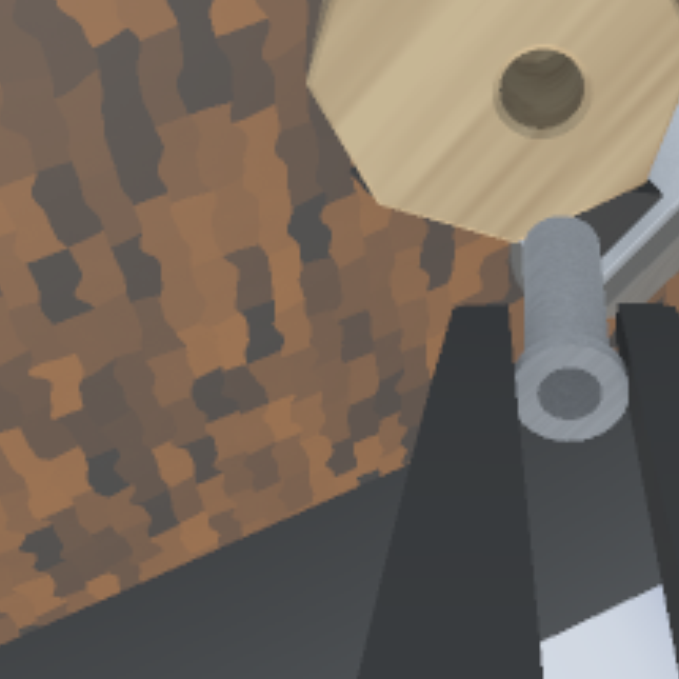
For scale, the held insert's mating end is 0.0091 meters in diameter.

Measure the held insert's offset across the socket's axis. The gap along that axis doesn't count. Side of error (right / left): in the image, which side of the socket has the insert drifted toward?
Left

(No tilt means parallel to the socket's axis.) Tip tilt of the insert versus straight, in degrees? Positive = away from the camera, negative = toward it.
-3°

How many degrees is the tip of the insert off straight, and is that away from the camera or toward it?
3°, toward the camera

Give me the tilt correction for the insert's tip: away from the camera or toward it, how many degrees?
Away from the camera, 3°

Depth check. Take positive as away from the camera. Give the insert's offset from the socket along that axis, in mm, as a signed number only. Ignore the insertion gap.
+4.4

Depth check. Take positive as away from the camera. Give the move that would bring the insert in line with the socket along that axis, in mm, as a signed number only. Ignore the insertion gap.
-4.4

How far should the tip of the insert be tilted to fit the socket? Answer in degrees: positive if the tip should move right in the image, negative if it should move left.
-3°

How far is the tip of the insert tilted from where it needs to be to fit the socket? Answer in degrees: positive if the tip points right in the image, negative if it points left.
+3°

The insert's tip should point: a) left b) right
a
